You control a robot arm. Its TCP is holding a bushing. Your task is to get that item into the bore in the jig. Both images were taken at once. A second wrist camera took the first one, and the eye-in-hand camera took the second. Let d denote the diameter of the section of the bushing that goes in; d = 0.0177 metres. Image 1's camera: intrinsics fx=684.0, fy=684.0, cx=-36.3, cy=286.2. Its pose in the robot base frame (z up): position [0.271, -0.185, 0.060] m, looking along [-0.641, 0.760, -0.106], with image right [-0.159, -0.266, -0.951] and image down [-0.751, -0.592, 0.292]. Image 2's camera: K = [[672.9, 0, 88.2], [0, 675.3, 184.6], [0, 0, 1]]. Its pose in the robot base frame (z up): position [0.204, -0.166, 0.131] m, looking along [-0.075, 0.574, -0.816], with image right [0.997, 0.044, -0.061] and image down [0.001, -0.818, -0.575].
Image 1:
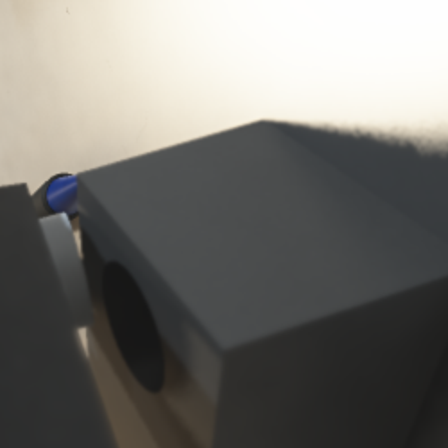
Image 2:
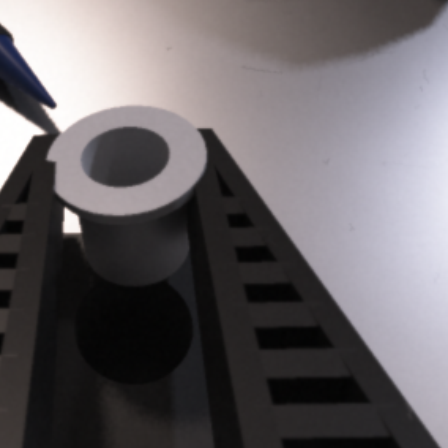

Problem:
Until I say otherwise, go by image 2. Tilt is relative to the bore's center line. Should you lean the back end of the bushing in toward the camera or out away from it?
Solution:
toward
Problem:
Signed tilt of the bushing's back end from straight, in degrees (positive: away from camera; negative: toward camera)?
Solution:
+10°
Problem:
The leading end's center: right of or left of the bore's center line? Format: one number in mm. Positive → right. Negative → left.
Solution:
0.7
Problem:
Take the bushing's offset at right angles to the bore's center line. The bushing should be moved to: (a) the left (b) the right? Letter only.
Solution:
a
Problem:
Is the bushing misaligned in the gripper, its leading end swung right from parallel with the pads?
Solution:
yes
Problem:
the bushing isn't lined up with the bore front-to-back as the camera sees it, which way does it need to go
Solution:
forward, toward the camera
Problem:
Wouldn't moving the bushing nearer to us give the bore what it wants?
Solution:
Yes
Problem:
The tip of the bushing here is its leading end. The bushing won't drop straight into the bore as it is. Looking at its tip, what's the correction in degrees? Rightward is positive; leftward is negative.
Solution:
-5°
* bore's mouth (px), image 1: (131, 326)
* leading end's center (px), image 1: (78, 269)
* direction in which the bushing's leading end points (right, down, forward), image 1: [0.97, -0.25, -0.08]
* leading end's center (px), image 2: (136, 243)
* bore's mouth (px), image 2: (133, 325)
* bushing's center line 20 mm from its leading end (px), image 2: (125, 156)
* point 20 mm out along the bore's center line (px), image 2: (132, 266)
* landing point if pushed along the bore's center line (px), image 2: (136, 249)
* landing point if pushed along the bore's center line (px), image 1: (89, 265)
